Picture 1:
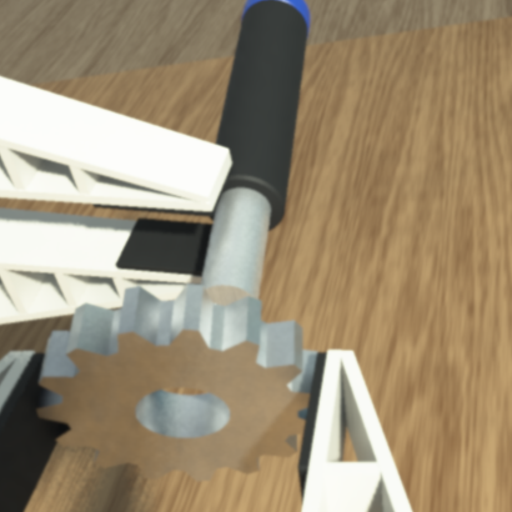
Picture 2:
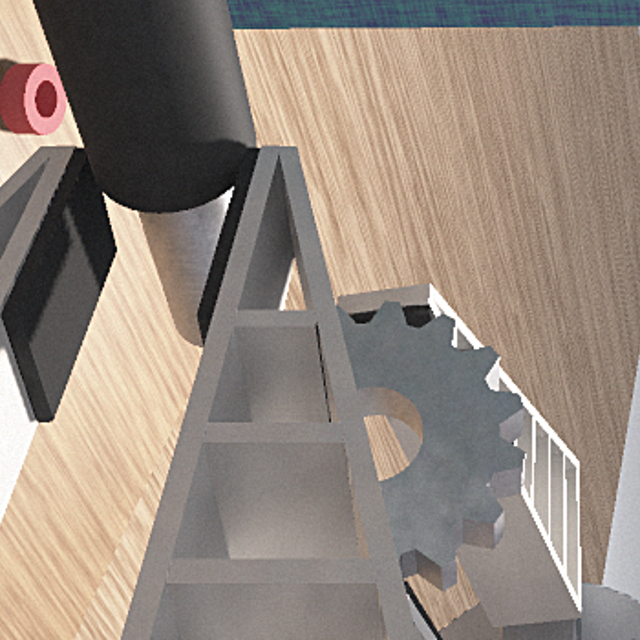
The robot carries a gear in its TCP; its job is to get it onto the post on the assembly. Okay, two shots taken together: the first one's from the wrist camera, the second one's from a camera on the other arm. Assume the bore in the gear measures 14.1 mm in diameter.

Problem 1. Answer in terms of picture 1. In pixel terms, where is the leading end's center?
(187, 370)

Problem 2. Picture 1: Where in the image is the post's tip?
(227, 304)

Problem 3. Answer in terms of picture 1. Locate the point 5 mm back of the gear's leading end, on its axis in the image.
(184, 396)

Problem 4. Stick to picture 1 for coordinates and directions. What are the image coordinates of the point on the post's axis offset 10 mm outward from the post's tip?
(220, 345)

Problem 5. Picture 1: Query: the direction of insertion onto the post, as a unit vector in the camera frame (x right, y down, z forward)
[-0.02, -0.74, 0.67]

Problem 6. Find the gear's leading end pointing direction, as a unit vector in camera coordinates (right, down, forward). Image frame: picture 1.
[-0.09, -0.77, 0.64]

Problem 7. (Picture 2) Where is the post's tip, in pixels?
(220, 309)

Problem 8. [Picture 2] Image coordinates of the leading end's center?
(371, 433)

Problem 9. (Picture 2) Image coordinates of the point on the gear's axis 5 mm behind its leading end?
(373, 450)

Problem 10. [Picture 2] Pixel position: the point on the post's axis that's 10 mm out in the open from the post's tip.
(234, 357)

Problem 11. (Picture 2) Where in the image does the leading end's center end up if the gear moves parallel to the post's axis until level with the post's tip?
(350, 310)

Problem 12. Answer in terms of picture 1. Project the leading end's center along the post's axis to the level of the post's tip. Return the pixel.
(211, 246)

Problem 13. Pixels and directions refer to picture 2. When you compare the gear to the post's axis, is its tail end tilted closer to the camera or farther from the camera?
farther

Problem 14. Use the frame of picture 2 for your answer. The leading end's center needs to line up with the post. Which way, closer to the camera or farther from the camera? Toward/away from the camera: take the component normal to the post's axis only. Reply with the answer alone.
farther

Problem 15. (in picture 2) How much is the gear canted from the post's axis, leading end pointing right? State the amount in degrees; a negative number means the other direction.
1
